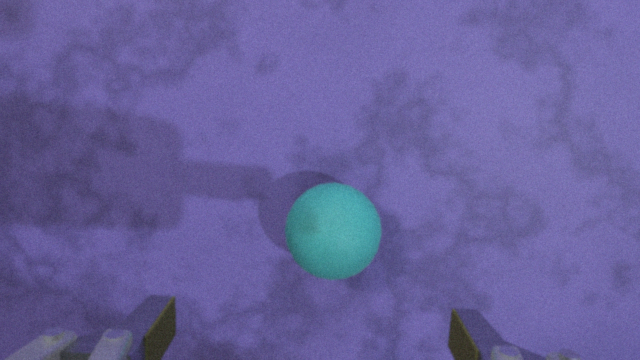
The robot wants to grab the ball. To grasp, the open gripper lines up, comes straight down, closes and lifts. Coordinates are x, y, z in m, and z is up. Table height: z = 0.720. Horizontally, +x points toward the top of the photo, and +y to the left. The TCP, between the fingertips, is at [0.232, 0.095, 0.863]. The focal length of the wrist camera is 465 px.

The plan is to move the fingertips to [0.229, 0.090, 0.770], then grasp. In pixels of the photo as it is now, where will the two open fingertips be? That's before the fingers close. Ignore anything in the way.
[242, 232] and [409, 239]

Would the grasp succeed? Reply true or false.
false
